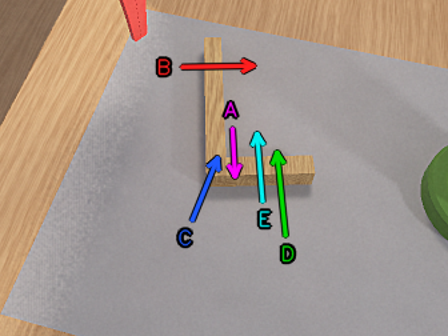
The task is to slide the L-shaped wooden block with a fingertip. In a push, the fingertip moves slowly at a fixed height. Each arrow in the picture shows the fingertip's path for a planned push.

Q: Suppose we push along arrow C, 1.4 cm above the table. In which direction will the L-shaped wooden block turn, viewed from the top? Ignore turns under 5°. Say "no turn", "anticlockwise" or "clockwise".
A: no turn

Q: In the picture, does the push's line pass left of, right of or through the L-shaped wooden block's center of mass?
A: Through it

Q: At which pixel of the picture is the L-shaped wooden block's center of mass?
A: (231, 127)

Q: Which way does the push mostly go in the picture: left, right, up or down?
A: up

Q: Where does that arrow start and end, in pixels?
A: From (192, 220) to (217, 158)
